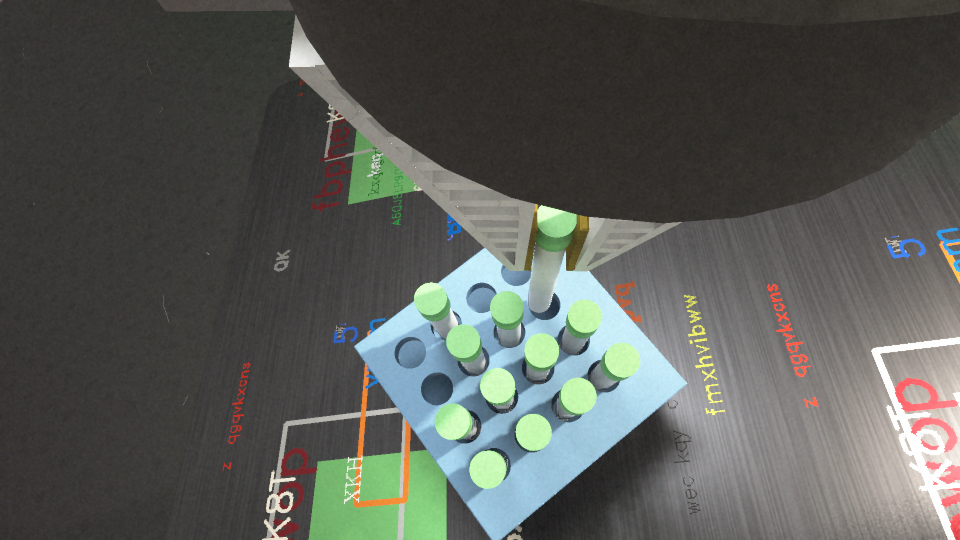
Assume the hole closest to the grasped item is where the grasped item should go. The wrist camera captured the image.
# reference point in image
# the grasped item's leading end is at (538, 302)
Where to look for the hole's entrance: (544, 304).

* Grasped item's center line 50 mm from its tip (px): (548, 254)
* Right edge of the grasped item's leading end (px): (549, 302)
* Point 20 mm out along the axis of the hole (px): (546, 291)
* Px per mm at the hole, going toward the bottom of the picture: 2.6
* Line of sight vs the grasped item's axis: 16.5 degrees
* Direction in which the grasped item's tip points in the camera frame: [0.03, 0.33, 0.94]
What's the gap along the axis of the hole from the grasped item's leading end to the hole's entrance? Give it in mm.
Hard to tell from nearly end-on: about 0 to 14 mm. A side view would settle it.
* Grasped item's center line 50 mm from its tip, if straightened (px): (543, 263)
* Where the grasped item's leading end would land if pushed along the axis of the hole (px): (538, 305)
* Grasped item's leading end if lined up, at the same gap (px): (545, 301)
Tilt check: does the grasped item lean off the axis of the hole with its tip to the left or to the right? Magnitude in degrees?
Left, 1.8 degrees
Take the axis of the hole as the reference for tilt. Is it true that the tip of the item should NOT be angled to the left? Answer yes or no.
yes
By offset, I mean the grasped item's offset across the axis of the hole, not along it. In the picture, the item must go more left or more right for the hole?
More right
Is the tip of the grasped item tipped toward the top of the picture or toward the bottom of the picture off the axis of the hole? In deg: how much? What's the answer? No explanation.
Down, 2.9 degrees
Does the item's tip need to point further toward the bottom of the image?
No
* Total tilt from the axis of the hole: 3.4 degrees
